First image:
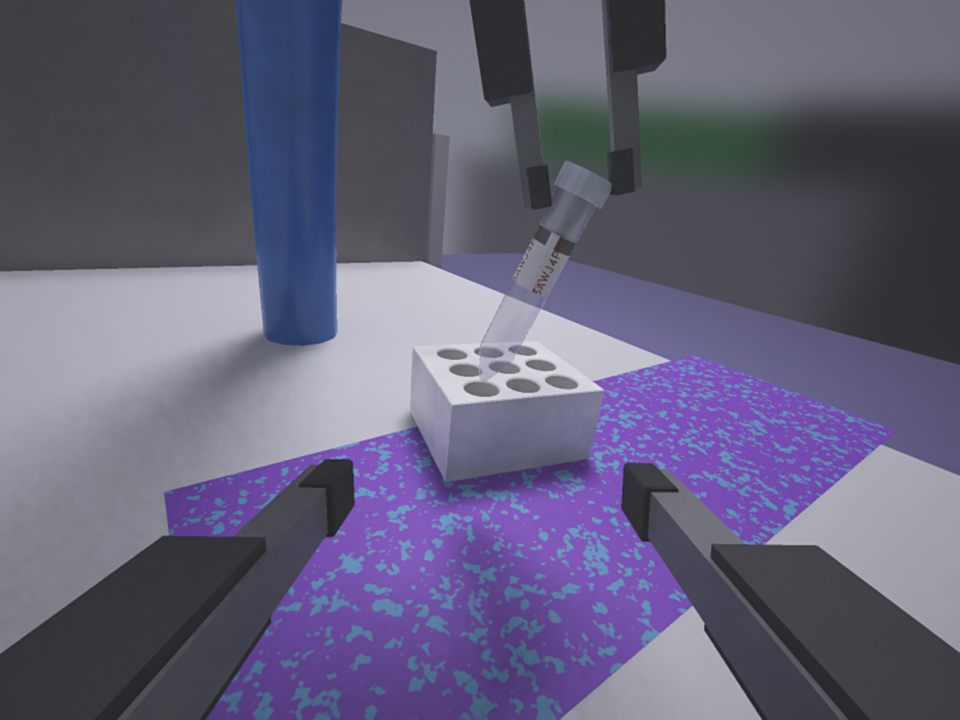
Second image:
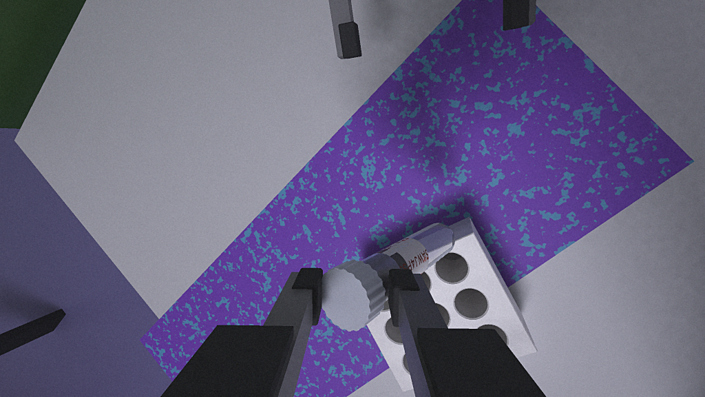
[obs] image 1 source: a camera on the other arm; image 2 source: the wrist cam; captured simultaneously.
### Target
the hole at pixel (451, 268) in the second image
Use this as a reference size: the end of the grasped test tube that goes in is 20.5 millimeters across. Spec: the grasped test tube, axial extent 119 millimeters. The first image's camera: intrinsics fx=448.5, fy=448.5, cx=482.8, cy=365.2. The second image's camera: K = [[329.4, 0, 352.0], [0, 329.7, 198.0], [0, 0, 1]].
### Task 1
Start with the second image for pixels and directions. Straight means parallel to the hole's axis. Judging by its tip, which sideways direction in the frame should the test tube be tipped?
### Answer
Left

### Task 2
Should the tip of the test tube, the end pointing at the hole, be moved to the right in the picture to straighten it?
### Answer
No

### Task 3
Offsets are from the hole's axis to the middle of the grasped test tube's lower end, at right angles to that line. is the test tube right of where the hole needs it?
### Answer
no

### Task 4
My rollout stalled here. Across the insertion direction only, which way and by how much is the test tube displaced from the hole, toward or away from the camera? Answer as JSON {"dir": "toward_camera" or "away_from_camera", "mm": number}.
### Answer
{"dir": "toward_camera", "mm": 33.1}

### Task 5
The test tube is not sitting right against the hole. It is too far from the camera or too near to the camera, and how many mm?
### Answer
Too near to the camera, by 33.1 mm.

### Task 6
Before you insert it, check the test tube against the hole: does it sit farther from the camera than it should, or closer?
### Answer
Closer
